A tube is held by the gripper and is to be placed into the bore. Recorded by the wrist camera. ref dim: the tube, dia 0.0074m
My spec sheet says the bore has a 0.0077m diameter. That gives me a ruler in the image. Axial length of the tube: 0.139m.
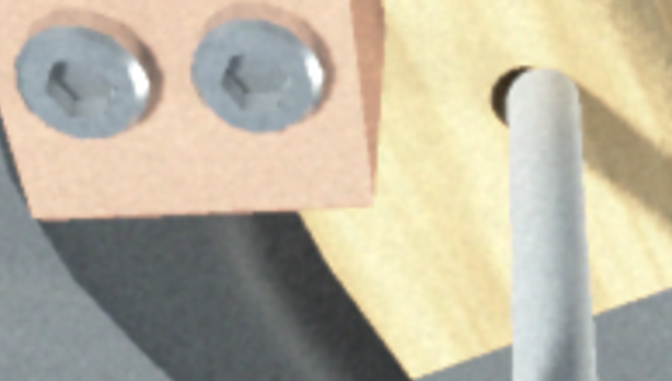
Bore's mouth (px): (527, 99)
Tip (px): (543, 100)
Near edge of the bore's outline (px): (525, 65)
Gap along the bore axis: 0.3 mm
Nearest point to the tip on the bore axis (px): (527, 101)
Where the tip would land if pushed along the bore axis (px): (543, 98)
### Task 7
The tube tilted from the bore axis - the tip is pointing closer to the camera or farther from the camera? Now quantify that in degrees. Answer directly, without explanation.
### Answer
0.0 degrees
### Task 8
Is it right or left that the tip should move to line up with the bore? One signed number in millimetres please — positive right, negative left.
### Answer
-1.7
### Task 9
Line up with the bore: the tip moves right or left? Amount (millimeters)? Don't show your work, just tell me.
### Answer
1.7 mm left
